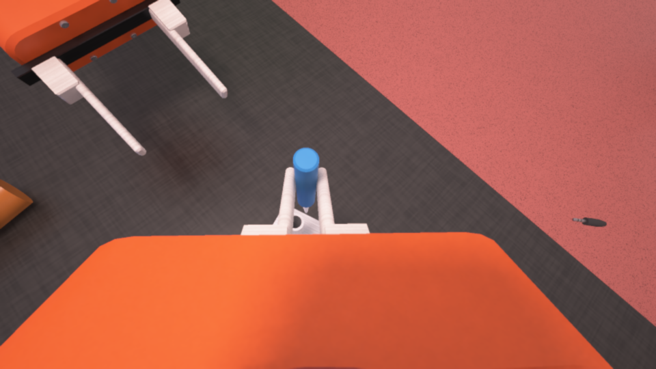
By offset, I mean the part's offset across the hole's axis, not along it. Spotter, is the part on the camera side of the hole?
No
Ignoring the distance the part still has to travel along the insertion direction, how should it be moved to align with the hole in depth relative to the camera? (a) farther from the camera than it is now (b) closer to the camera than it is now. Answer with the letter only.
b
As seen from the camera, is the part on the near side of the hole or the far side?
far
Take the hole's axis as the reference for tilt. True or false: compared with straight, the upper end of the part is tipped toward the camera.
True
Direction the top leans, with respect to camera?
Toward the camera.
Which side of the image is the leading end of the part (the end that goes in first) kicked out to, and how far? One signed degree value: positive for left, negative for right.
-2°
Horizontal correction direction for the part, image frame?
left
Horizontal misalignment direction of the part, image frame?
right
